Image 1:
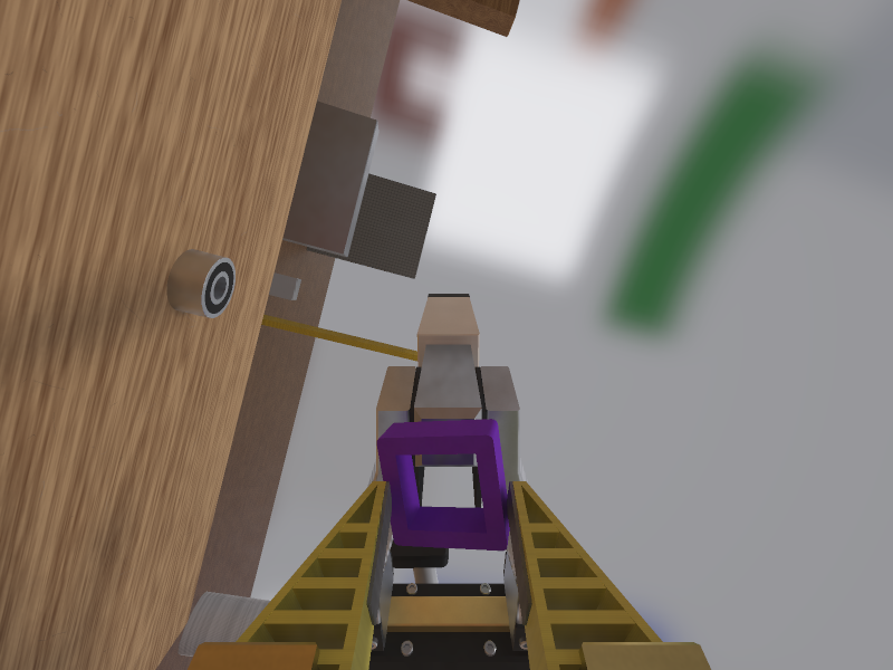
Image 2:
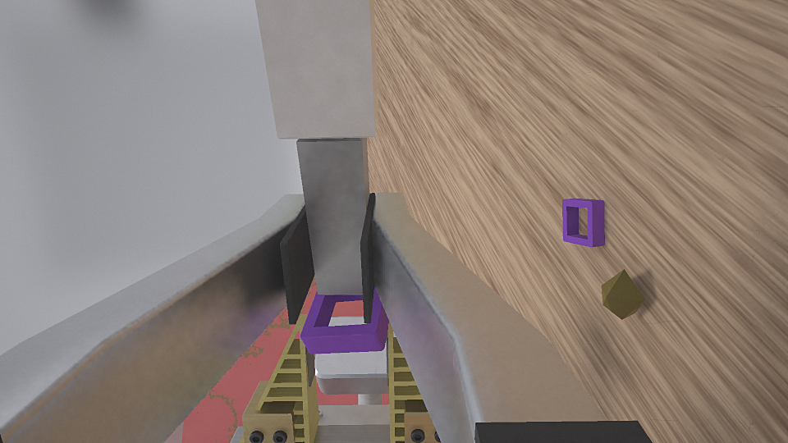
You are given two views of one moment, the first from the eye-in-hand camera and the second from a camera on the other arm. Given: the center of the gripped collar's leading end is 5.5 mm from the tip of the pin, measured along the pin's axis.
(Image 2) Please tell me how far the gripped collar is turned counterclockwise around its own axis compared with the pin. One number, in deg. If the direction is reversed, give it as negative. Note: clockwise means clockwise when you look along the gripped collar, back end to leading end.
9
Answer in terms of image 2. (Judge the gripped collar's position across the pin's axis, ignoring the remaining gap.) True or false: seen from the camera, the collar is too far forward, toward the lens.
True
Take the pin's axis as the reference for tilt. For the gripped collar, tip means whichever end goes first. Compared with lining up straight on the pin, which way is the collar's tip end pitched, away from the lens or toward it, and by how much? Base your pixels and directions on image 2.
Toward the lens, 3°
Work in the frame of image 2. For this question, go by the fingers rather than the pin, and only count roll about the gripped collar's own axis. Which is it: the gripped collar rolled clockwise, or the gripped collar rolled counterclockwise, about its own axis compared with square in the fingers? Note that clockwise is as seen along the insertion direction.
counterclockwise
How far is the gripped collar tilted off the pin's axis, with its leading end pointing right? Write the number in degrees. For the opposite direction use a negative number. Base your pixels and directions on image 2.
-15
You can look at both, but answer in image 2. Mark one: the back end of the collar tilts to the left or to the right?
right
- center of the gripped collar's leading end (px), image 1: (449, 472)
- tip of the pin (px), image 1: (447, 442)
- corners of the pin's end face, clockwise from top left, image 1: (421, 418), (474, 418), (473, 465), (422, 465)
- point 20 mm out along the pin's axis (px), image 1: (447, 498)
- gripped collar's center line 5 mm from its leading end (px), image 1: (444, 484)
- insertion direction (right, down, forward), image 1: [0.00, -0.25, 0.97]
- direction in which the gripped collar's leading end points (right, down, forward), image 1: [0.24, -0.16, 0.96]
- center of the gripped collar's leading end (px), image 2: (345, 303)
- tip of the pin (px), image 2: (347, 282)
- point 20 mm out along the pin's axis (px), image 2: (351, 325)
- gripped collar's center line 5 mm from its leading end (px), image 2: (350, 313)
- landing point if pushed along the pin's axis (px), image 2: (344, 291)
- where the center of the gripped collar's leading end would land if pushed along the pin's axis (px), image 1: (449, 458)
